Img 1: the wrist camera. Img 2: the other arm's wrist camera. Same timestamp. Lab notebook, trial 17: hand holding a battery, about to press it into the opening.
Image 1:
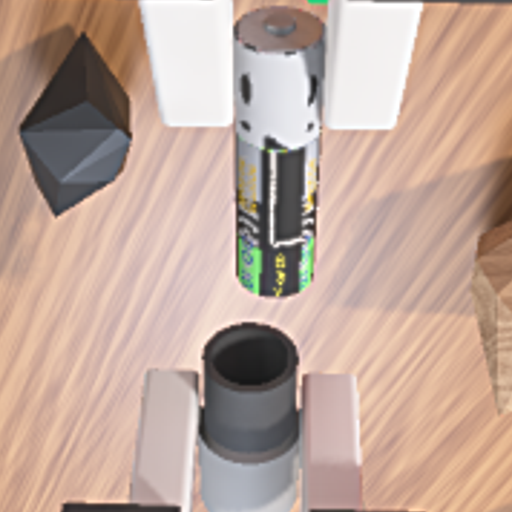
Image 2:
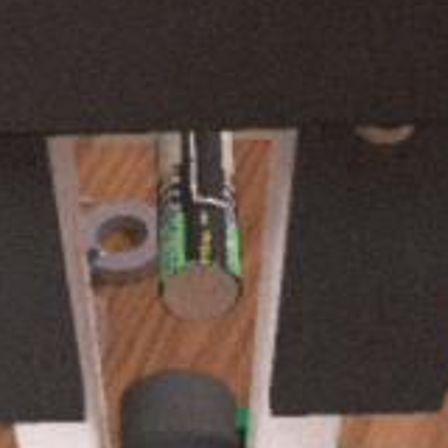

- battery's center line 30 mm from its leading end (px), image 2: x=195, y=157
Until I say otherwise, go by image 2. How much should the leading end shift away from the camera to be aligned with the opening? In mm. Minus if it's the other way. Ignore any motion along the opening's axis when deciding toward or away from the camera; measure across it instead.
-0.2
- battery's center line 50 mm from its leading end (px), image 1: x=279, y=28
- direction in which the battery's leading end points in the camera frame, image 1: [-0.01, 0.69, 0.73]
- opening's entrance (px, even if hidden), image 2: x=177, y=407
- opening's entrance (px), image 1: x=250, y=356
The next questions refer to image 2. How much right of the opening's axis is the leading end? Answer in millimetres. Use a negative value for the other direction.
+4.4
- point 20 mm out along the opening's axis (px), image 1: x=251, y=283
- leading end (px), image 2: x=200, y=294
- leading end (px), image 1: x=274, y=272
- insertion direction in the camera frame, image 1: [-0.01, 0.69, 0.73]
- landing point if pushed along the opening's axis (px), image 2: x=203, y=406
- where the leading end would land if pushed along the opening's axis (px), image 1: x=272, y=356
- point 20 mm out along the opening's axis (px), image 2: x=175, y=307
